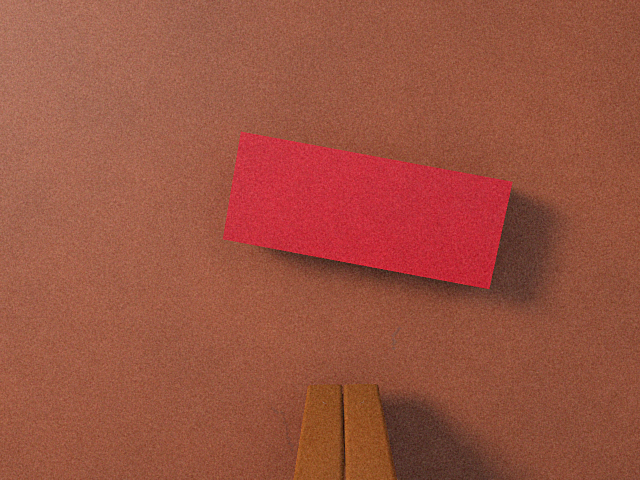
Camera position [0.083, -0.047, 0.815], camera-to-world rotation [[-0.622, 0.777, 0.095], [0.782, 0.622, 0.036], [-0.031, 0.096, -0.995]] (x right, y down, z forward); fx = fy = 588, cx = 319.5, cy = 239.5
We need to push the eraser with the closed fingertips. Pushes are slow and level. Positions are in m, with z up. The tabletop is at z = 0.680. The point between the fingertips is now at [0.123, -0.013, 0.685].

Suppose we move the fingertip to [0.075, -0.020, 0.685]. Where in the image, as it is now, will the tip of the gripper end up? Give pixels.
[453, 230]

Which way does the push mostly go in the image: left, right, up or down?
up

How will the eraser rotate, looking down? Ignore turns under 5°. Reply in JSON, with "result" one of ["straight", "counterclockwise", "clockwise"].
{"result": "counterclockwise"}
